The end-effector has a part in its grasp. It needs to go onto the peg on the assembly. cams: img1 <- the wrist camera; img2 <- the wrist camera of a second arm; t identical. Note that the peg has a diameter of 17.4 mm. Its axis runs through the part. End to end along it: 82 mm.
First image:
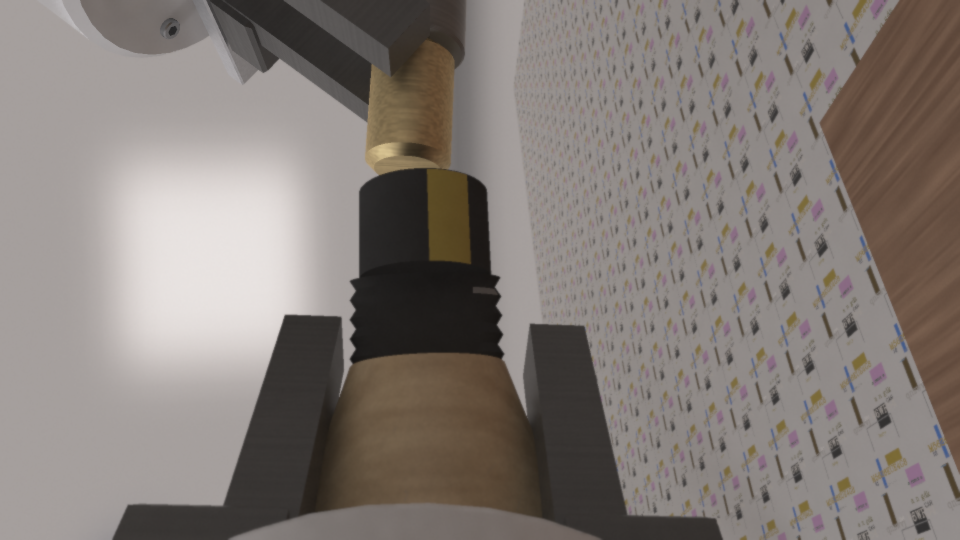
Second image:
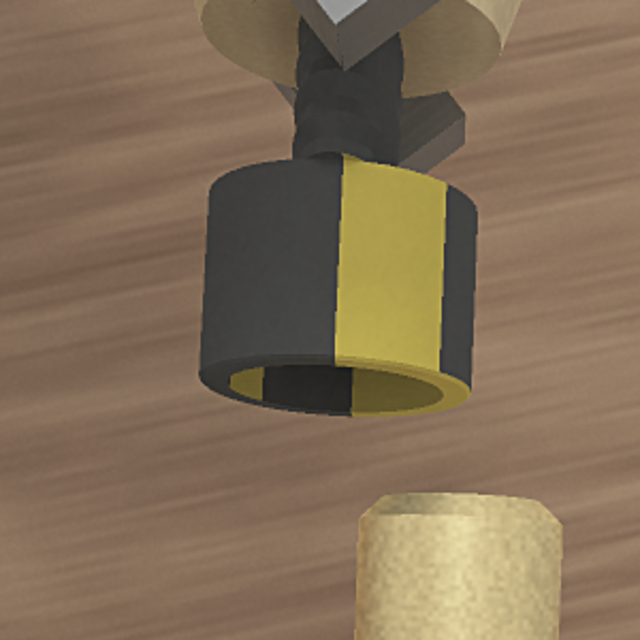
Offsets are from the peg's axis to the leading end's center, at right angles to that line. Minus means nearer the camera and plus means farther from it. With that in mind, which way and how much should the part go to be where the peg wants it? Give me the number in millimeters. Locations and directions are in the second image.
-4.2 mm
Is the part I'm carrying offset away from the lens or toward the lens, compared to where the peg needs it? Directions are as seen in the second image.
It's offset away from the lens.
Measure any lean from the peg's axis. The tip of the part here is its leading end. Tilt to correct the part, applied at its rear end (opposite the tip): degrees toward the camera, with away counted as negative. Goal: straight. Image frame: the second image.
3.9°
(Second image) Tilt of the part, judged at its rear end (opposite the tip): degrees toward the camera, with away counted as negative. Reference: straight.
-3.9°
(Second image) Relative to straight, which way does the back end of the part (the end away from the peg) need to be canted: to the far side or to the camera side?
Camera side
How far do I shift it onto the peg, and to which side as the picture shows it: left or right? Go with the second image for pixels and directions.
11.2 mm to the right
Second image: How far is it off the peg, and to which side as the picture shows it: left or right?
11.2 mm to the left
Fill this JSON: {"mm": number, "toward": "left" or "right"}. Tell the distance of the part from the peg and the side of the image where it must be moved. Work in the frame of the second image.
{"mm": 11.2, "toward": "right"}
